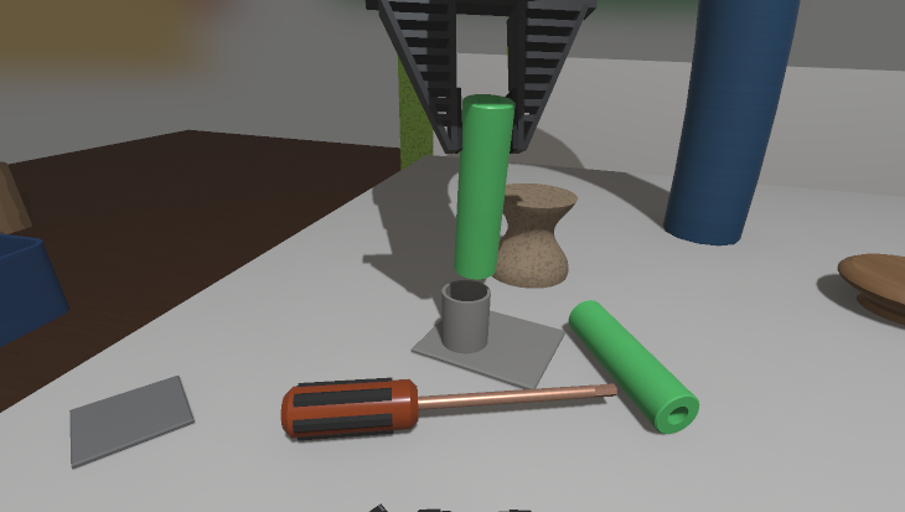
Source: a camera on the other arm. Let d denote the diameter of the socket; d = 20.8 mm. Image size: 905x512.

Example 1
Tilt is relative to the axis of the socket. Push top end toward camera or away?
away
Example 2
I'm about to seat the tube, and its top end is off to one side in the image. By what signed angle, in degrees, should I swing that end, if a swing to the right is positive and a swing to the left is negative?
-2°
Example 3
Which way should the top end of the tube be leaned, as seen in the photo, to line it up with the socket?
Left
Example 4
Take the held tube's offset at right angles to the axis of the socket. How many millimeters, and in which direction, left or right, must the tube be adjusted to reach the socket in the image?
4 mm, left
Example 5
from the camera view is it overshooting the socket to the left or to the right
to the right
